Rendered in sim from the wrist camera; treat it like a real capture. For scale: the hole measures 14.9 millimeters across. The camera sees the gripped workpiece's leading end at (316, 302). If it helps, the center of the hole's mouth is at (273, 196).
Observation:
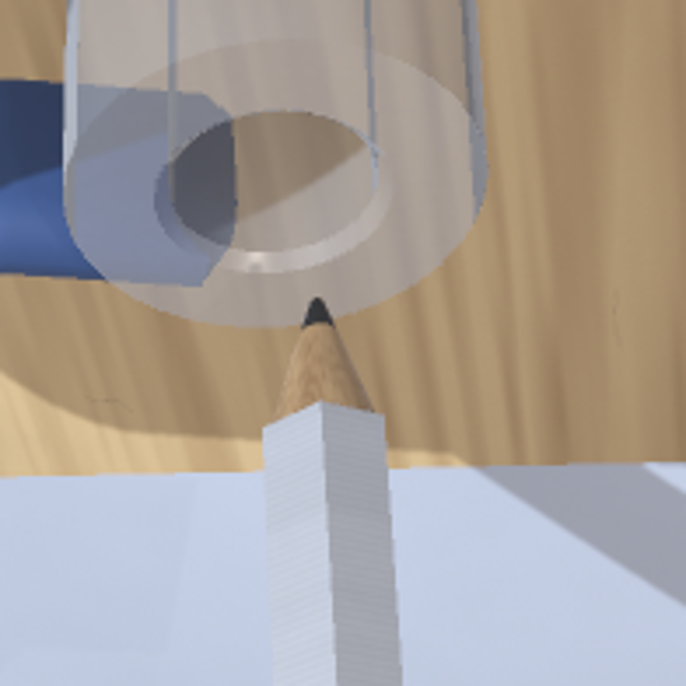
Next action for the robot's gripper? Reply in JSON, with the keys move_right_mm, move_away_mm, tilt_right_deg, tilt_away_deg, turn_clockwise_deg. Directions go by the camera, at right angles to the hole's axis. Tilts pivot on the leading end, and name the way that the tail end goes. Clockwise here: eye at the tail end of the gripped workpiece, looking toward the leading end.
{"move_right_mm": -2.8, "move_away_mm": 2.5, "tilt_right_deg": -1, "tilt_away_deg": 0, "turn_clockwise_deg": 0}
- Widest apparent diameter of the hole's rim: 209 px
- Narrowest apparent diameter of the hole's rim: 140 px
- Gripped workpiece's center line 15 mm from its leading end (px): (327, 488)
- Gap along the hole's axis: 11.3 mm
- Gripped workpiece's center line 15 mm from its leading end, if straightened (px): (322, 489)
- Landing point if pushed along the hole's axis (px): (312, 169)
